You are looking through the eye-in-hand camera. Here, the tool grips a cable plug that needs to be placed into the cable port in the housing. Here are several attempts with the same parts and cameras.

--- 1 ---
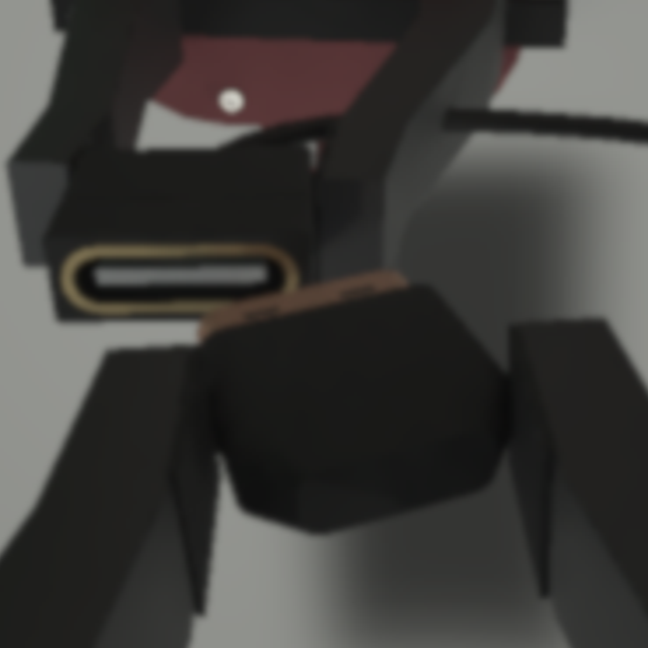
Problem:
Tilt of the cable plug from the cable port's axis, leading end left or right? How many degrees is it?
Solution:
15° left
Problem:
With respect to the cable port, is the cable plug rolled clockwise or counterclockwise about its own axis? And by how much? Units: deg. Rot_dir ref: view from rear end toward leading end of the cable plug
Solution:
3° counterclockwise
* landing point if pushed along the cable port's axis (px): (304, 283)
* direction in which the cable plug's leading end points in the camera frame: [-0.28, -0.34, 0.90]
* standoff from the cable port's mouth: 6 mm

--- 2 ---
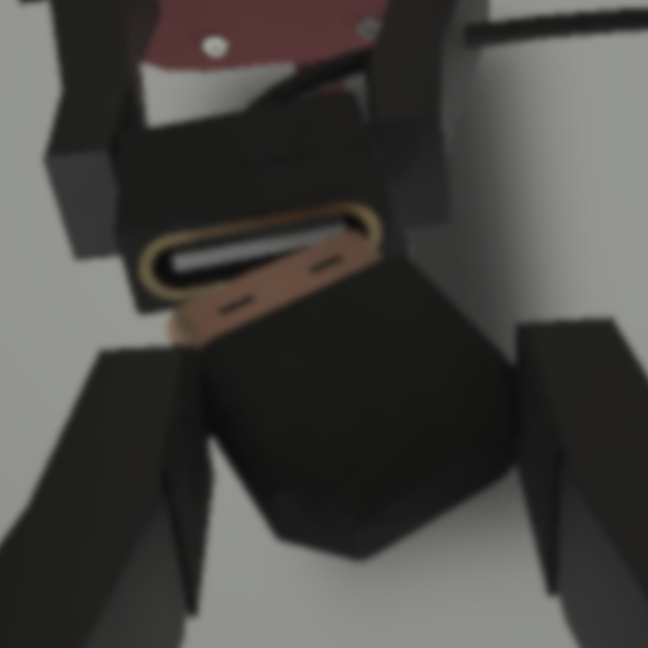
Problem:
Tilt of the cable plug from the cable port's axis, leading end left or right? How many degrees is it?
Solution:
23° left
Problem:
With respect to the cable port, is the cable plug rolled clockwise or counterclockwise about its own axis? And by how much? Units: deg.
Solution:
3° clockwise
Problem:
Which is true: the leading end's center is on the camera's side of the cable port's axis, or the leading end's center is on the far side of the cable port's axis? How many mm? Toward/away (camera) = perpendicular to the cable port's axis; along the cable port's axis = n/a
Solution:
0 mm
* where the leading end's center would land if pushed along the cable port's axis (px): (262, 252)
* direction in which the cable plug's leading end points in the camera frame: [-0.53, -0.52, 0.67]
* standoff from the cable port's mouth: 6 mm

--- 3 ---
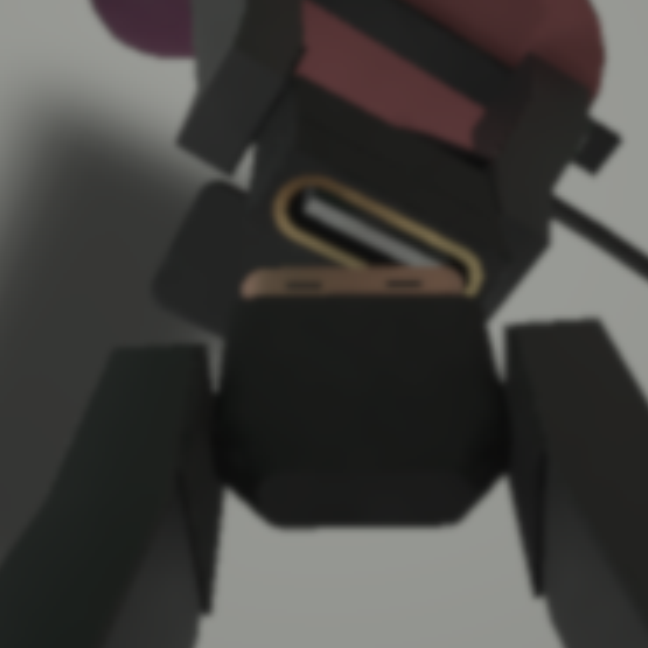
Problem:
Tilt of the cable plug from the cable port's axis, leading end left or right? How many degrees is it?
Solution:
0°
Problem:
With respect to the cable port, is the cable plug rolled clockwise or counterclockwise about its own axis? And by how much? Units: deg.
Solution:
31° counterclockwise
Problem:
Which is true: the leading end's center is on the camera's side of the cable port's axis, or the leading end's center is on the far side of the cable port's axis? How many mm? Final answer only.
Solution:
0 mm
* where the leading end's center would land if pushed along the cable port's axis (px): (350, 246)
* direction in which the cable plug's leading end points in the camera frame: [-0.01, -0.47, 0.88]
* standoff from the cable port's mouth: 9 mm

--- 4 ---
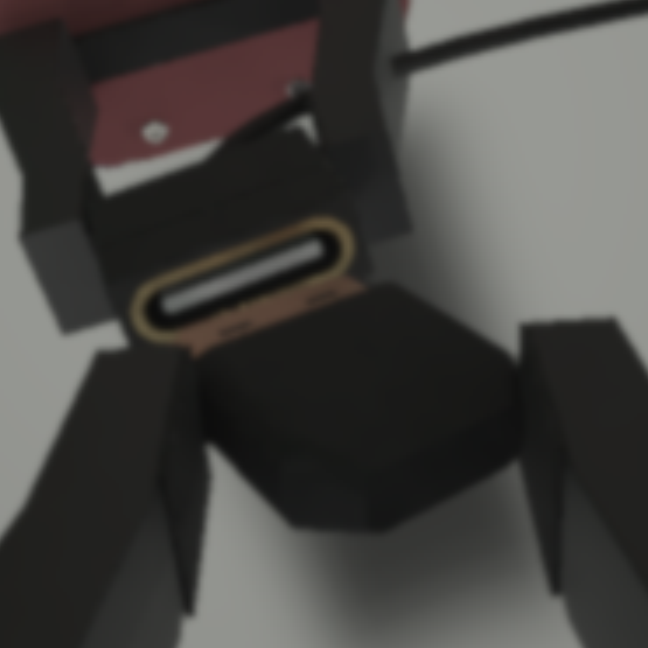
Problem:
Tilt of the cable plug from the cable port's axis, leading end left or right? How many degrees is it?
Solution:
18° left
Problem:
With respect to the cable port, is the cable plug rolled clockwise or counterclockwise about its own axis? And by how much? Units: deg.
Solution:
14° clockwise
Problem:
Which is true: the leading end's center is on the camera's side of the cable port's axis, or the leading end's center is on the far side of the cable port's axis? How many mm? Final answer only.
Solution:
0 mm
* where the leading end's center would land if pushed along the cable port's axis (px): (245, 280)
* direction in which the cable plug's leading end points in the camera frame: [-0.56, -0.27, 0.78]
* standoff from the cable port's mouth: 10 mm

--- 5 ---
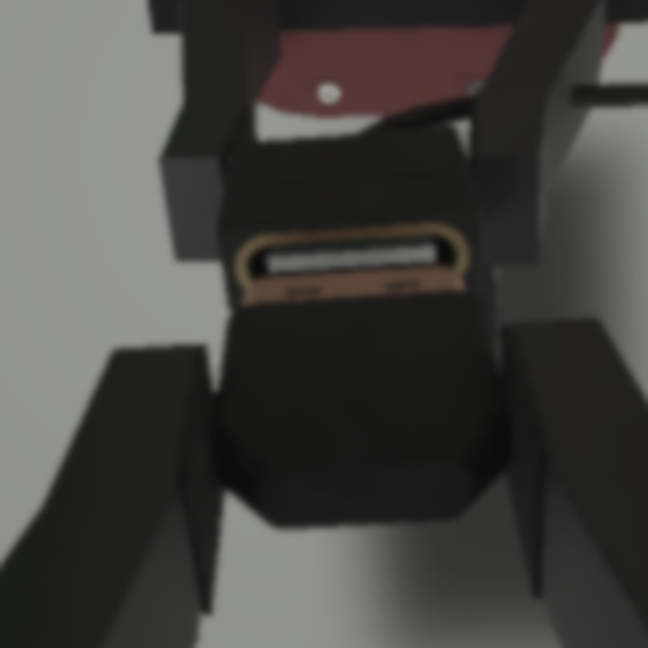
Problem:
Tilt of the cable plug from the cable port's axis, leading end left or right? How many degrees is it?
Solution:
0°
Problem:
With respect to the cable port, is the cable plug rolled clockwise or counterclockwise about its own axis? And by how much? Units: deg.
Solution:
0°
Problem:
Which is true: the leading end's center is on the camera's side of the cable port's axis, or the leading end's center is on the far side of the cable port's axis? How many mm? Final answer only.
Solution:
0 mm
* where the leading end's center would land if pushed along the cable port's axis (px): (351, 262)
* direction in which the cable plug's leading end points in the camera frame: [0.00, -0.44, 0.90]
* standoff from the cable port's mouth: 7 mm

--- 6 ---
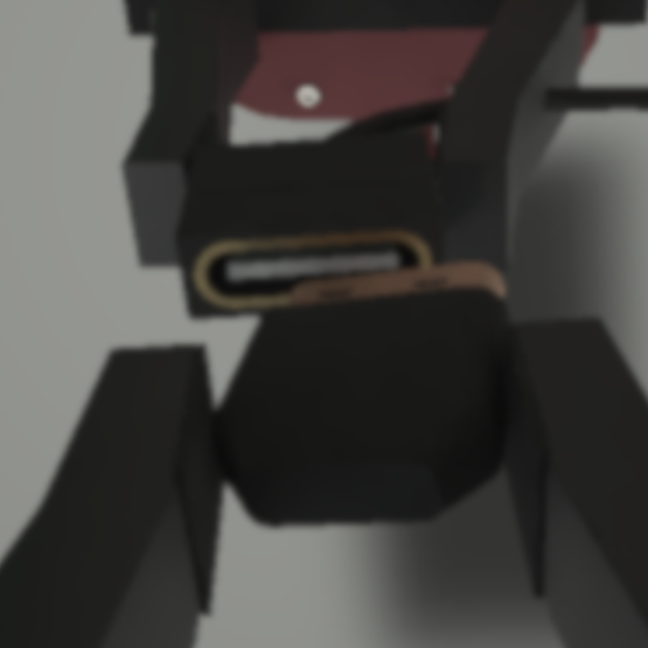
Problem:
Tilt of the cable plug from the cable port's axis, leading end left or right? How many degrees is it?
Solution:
13° right
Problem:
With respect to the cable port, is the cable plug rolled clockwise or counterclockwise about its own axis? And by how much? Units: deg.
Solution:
12° counterclockwise
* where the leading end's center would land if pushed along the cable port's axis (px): (391, 269)
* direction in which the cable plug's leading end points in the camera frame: [0.22, -0.44, 0.87]
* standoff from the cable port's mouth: 5 mm

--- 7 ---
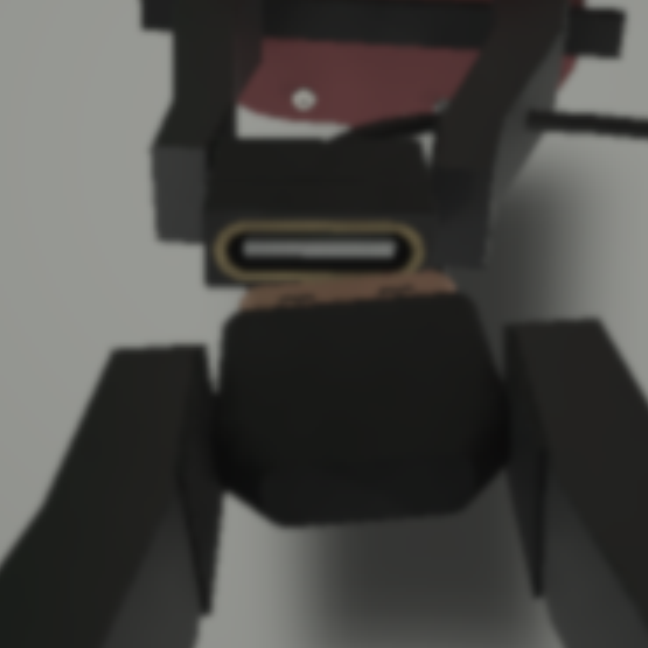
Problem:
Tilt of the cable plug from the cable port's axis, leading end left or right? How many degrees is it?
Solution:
2° left
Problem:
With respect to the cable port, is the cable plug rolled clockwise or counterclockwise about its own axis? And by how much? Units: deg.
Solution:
5° counterclockwise
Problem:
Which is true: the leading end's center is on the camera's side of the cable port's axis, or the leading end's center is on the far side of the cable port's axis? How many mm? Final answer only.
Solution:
6 mm to the camera's side
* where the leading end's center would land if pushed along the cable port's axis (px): (342, 214)
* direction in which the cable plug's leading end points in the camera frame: [-0.04, -0.39, 0.92]
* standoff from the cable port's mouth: 20 mm

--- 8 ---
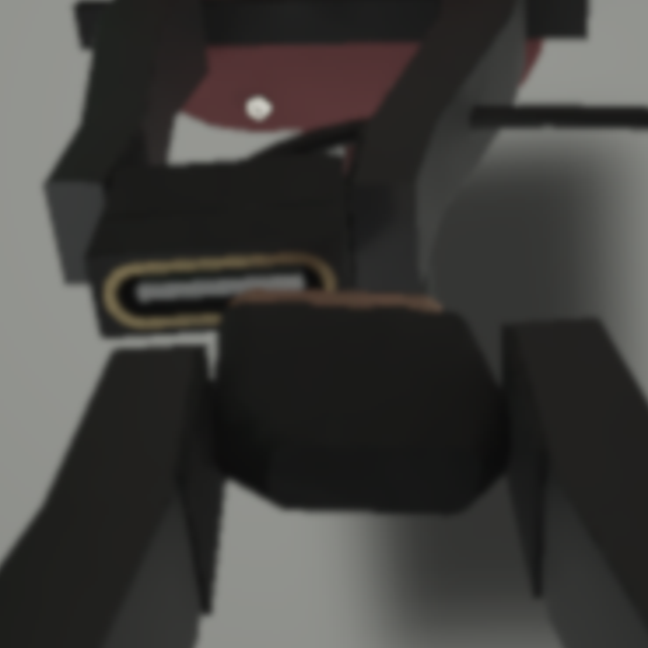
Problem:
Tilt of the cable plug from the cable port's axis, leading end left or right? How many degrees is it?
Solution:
4° left
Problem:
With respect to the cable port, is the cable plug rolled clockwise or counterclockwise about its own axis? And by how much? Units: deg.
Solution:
10° clockwise
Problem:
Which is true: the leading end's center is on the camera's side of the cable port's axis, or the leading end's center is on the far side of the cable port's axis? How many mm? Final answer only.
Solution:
2 mm to the camera's side
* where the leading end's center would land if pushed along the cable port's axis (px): (335, 285)
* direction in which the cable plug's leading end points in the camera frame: [-0.09, -0.30, 0.95]
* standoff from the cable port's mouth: 6 mm
